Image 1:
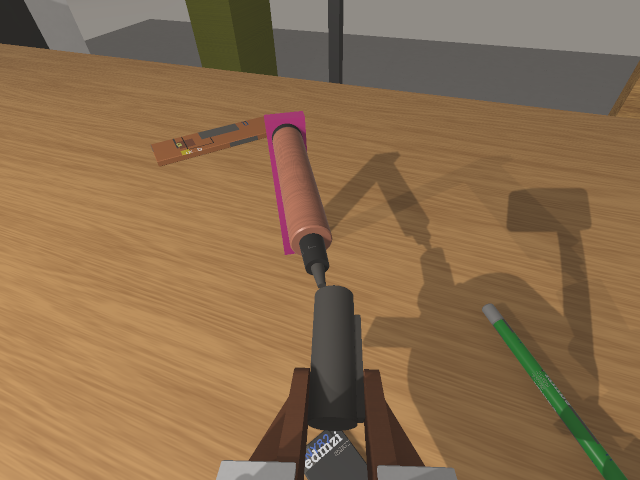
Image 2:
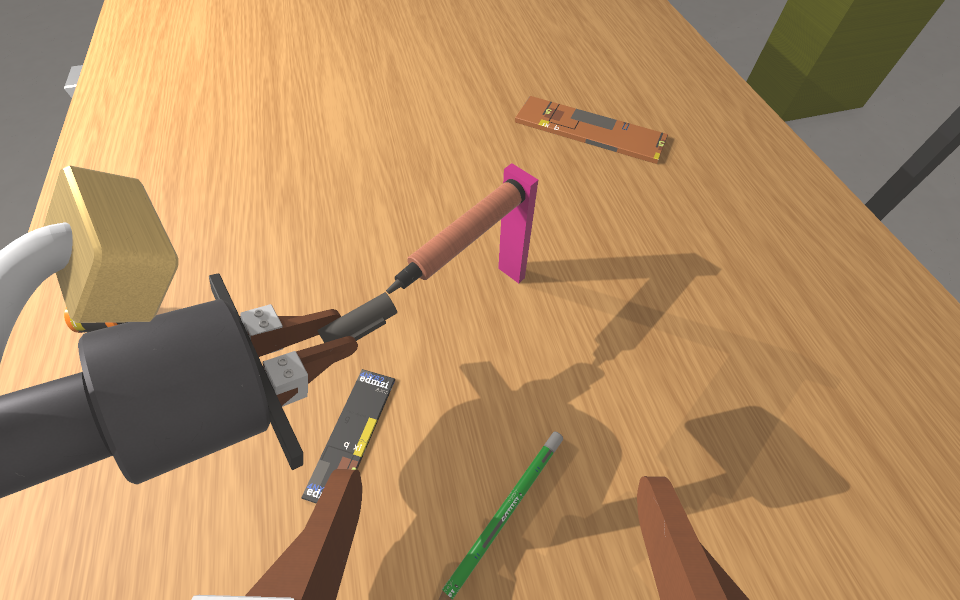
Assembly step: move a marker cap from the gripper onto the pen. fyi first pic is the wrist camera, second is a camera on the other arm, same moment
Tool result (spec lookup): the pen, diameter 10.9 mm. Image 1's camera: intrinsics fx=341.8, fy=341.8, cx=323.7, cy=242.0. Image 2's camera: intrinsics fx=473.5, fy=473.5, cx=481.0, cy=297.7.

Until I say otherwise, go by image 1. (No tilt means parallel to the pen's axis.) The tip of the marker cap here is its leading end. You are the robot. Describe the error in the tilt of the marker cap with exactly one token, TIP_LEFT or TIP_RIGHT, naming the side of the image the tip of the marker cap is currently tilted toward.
TIP_RIGHT
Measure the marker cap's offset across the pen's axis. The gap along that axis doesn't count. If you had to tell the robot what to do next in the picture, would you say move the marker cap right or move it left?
I'd say move it left.
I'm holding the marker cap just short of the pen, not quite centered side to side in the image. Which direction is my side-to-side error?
Rightward.
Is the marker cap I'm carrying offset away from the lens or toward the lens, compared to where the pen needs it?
It's offset away from the lens.
